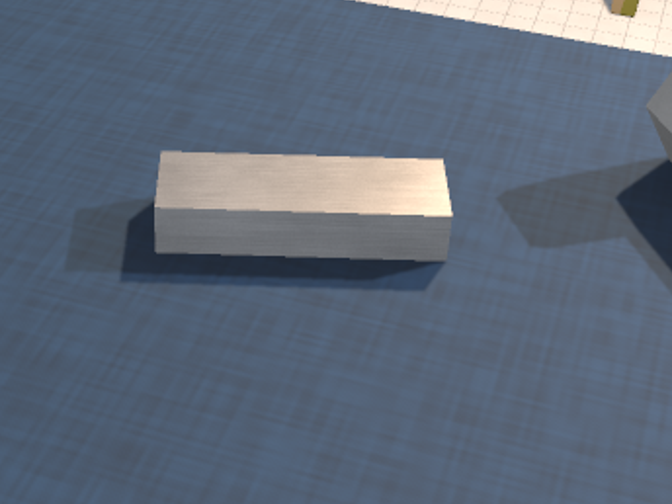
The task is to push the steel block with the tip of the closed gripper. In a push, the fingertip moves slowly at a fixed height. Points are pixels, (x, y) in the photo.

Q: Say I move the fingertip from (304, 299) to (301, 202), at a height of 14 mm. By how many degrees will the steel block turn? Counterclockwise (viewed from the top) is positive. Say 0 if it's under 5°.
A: 0
